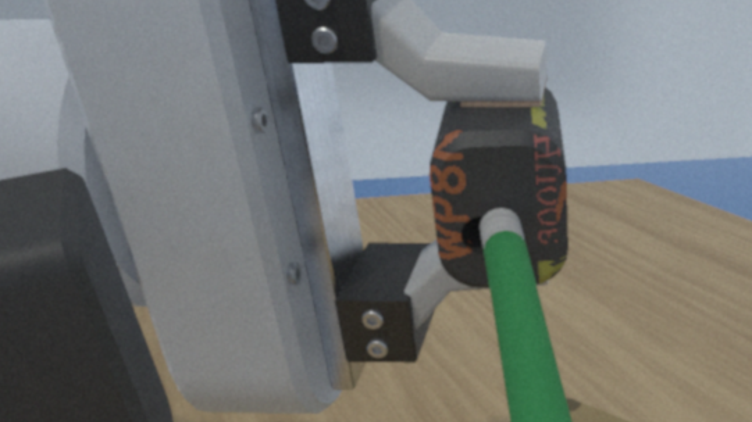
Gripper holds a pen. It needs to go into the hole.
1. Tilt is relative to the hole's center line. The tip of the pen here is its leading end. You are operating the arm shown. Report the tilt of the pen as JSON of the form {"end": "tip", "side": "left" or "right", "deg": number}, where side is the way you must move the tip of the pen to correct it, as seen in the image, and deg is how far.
{"end": "tip", "side": "right", "deg": 6}
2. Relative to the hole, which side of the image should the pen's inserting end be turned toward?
Right
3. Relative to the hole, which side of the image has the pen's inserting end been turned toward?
Left
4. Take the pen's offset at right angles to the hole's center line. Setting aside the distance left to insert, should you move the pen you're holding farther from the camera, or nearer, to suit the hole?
Farther
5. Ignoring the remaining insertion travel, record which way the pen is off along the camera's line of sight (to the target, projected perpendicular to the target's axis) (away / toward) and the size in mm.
Toward, 3 mm
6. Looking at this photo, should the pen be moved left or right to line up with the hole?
It should be moved left.
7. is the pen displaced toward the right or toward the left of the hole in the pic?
toward the right
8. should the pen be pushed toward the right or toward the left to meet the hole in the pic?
toward the left
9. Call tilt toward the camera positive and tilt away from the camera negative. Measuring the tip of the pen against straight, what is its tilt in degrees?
-2°
